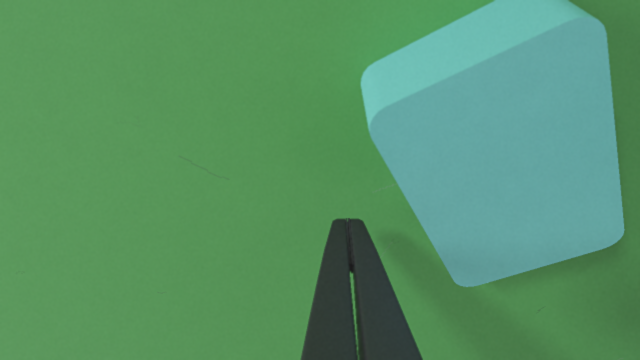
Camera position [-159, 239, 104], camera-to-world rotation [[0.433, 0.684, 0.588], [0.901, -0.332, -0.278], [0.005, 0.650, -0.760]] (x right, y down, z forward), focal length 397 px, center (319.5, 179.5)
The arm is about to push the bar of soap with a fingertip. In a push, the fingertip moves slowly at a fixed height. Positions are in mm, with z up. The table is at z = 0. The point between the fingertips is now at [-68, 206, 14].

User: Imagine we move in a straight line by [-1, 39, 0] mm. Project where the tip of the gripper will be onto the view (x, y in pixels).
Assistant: [465, 180]

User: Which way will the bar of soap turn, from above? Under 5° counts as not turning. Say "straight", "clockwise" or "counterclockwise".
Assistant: straight

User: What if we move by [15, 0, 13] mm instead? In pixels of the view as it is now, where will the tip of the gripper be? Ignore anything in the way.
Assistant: [367, 279]

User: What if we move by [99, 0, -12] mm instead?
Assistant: [423, 327]
